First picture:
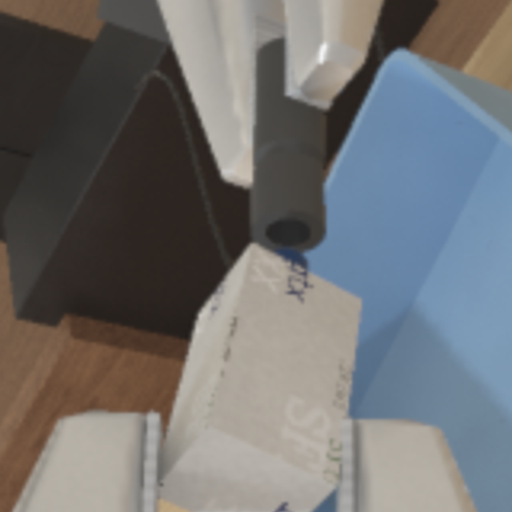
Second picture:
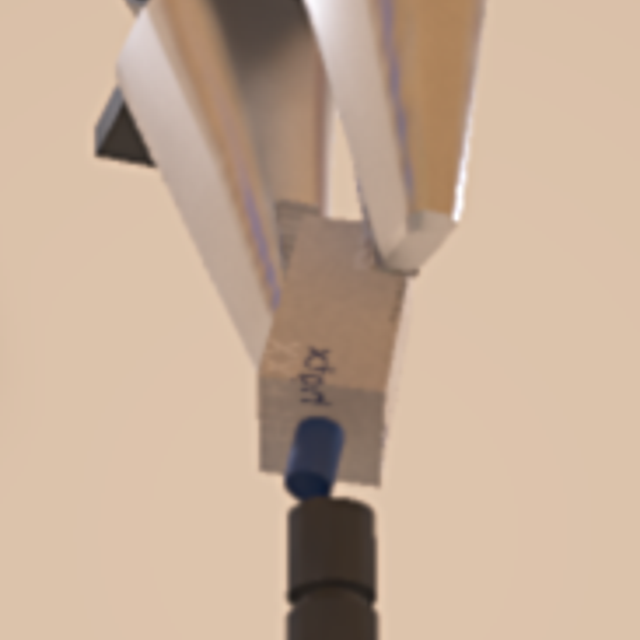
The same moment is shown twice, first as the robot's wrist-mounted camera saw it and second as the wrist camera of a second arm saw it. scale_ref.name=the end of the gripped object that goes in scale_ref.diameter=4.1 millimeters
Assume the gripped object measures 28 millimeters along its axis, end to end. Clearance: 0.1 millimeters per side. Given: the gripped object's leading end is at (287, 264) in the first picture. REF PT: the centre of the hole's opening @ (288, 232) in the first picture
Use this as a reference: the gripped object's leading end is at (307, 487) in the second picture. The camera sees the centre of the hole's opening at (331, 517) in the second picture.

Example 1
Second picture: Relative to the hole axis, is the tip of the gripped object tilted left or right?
left

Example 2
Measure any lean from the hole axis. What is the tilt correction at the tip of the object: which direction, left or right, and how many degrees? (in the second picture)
Right, 10°

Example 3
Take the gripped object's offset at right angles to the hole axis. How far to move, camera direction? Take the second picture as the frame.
1.0 mm away from the camera.

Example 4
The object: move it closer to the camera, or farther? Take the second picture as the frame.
Farther

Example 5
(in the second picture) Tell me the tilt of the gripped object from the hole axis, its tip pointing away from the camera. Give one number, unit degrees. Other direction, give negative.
-14
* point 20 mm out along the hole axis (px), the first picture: (286, 422)
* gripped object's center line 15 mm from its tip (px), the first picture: (265, 376)
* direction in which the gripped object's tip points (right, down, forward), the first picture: [0.15, -0.62, 0.77]
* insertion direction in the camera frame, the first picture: [0.02, -0.81, 0.59]
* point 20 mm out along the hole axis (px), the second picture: (329, 311)
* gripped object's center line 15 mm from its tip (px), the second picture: (337, 360)
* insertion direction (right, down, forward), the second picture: [0.01, 0.89, -0.45]
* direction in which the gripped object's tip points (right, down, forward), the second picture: [-0.16, 0.75, -0.64]
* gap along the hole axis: 2.2 mm
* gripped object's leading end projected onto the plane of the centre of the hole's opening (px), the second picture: (307, 511)
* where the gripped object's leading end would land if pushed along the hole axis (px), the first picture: (288, 245)

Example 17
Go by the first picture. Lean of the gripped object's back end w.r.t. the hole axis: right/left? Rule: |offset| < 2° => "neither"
left

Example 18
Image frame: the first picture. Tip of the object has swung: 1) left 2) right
2

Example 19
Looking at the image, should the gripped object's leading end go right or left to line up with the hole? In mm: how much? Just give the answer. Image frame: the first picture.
0.0 mm
